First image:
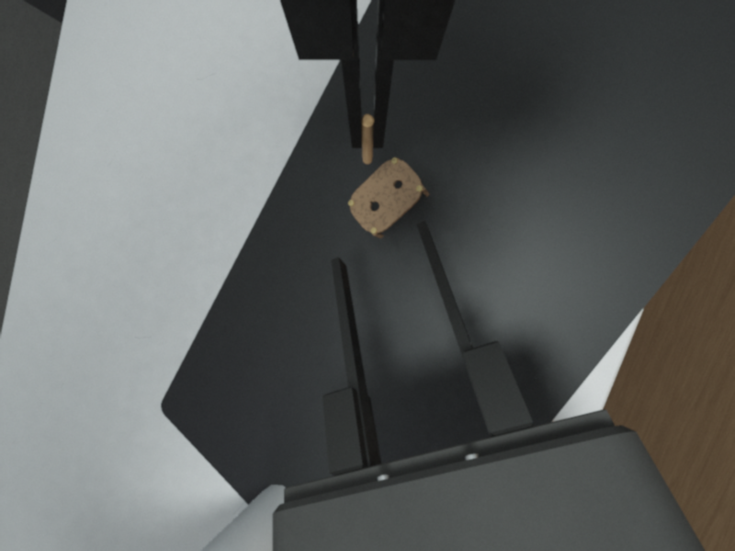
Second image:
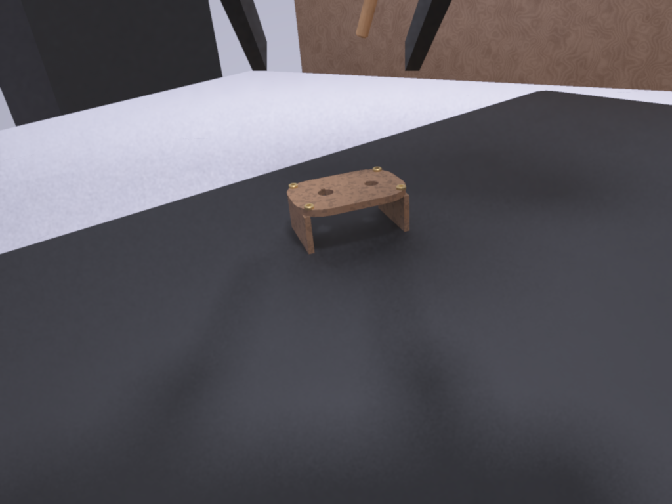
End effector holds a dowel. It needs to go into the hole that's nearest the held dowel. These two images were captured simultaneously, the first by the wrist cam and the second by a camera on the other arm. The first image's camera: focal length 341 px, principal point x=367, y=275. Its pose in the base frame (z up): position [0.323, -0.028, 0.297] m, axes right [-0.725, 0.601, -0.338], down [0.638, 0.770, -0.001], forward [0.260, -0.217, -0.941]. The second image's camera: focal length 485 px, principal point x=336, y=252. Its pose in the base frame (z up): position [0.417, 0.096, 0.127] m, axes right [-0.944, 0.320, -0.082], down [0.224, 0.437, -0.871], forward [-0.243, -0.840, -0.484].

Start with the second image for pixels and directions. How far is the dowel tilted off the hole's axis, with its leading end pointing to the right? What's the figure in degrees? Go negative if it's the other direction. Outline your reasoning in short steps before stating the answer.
Leading end at x=361, y=36
10 mm back along its center line: x=367, y=12
If it were straight, that would be at x=360, y=12
The difference has a component of 7.3 px to the right
At about 2.29 px/mm, that's 7.3 / 2.29 = 3.2 mm
Its back end leans asin(3.2 / 10) = 19° that way, so its leading end points to the left
So: -19
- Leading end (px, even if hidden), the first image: x=367, y=159
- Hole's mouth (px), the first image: x=397, y=184
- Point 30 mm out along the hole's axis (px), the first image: x=387, y=173
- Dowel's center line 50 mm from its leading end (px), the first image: x=367, y=122
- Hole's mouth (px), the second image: x=371, y=183
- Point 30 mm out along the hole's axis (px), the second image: x=368, y=126
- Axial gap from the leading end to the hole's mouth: 71.1 mm
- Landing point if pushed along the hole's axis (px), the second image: x=369, y=185
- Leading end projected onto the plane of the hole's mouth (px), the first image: x=397, y=188
